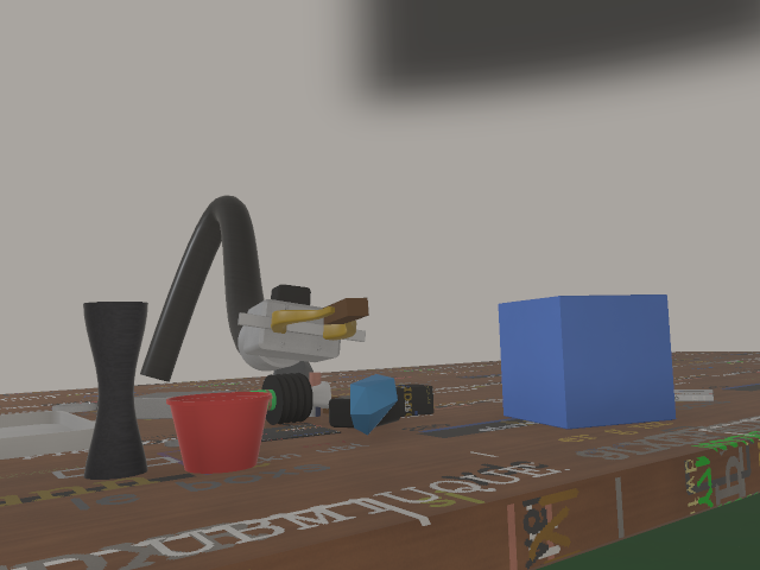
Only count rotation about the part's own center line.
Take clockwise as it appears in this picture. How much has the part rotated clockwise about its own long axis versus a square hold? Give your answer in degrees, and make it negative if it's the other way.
-10
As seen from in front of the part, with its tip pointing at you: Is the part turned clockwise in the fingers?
No
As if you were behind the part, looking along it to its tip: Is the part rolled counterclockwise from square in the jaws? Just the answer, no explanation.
No
